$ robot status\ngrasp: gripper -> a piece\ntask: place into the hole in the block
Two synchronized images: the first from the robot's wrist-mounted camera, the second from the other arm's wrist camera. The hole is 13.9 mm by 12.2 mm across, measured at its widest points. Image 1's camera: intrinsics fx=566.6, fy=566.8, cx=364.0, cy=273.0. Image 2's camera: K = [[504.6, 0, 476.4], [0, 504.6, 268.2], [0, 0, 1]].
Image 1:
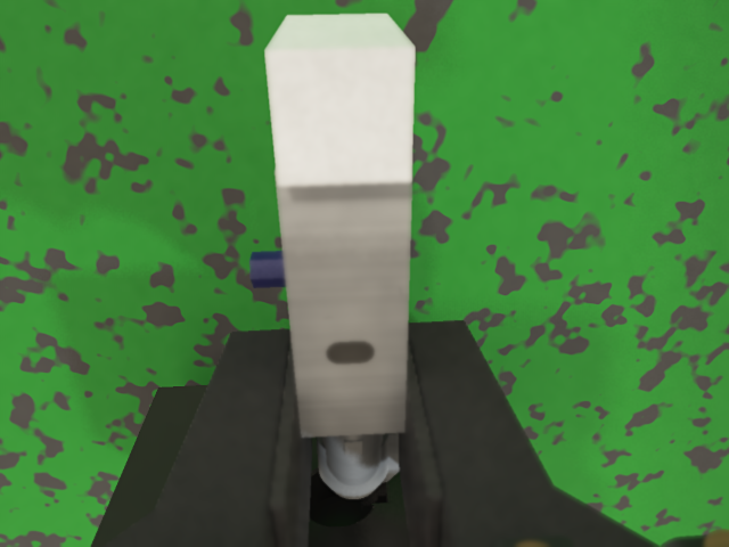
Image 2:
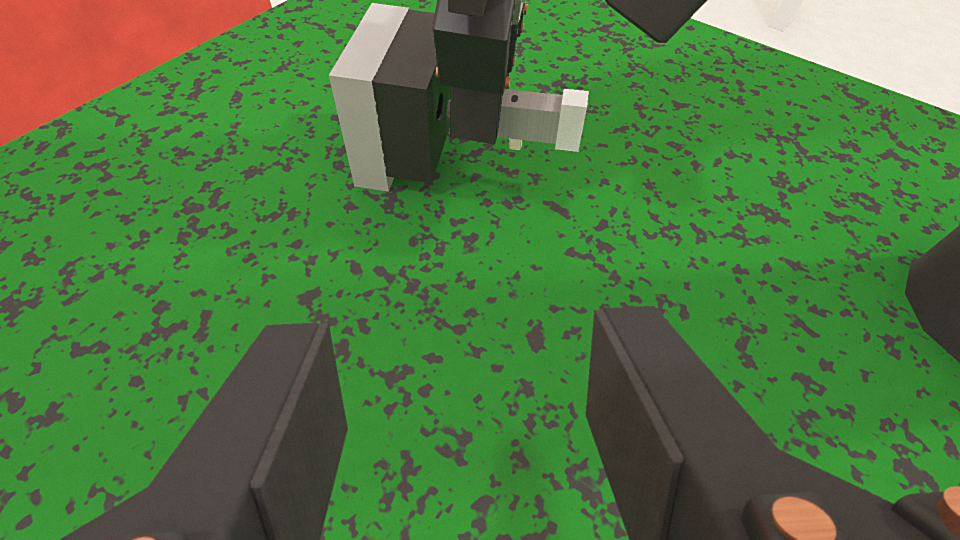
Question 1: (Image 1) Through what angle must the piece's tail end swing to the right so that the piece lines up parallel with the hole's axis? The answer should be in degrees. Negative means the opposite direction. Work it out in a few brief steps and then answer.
Leading end at (354, 478)
50 mm back along its center line: (343, 170)
If it were straight, that would be at (340, 163)
The difference has a component of 2.0 px to the right
At about 8.88 px/mm, that's 2.0 / 8.88 = 0.2 mm
Its tail end leans asin(0.2 / 50) = 0° that way
Final answer: 0
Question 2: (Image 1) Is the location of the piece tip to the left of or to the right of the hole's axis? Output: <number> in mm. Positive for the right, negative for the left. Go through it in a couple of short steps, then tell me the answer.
Leading end at (354, 478), hole at (338, 492)
Gap along the axis ≈ 4.9 mm
Pushed straight in, it lands at (355, 500)
Its miss has a component of 16.1 px to the right
Scale that way ≈ 6.24 px/mm
Offset = 16.1 / 6.24 = 2.6 mm
Final answer: 2.6
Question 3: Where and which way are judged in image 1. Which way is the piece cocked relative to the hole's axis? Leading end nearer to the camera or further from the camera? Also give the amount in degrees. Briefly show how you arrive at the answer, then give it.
If it were straight, the piece would be seen about 43° from end-on
It's seen about 40° from end-on
Its tail end leans 43 - 40 = 3° nearer to the camera, so its leading end points further from the camera
Final answer: 3° further
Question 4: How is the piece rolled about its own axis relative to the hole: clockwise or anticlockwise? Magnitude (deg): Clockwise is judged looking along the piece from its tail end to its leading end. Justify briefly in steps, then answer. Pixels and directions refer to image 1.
Across its leading end, its midline runs from (325, 480) to (382, 477)
Matched to the hole, that would run from (325, 480) to (382, 477)
So it's rolled about 0°
Final answer: 0°
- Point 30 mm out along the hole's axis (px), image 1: (329, 337)
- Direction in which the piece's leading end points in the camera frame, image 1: [0.01, 0.87, 0.50]
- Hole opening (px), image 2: (440, 106)
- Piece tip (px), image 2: (448, 107)
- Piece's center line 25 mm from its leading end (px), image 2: (500, 113)
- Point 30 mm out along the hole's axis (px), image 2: (500, 114)
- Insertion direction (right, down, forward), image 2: [-0.98, -0.17, 0.08]
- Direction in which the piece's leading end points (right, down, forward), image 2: [-0.98, -0.14, 0.12]
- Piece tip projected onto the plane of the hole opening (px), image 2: (439, 106)
